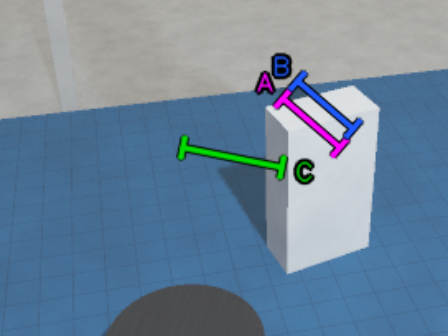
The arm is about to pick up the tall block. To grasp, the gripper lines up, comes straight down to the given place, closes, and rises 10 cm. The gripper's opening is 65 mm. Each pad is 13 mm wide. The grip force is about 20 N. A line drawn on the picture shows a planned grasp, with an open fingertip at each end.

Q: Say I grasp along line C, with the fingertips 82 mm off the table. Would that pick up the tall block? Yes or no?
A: No
